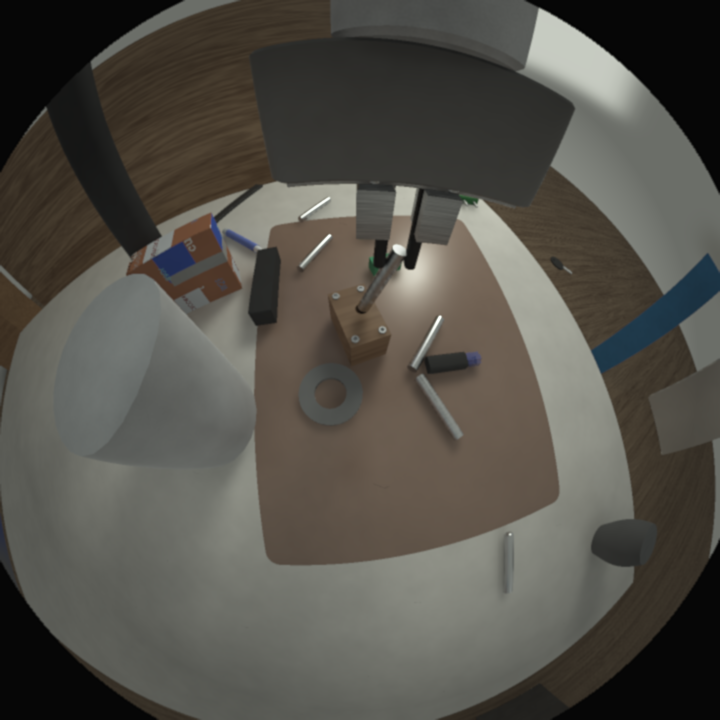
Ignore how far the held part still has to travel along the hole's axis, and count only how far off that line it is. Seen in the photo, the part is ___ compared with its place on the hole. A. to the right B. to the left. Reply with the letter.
A
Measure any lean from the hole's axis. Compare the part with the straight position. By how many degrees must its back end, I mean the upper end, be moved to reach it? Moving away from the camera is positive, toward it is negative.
-2°
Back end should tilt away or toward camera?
toward
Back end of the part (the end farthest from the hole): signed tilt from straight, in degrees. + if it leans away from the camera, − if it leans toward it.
2°
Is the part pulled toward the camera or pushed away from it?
pulled
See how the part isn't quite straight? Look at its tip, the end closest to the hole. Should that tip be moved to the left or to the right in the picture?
Right
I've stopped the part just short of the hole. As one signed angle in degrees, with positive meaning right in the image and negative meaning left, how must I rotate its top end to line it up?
-18°
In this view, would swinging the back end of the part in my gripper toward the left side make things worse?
No
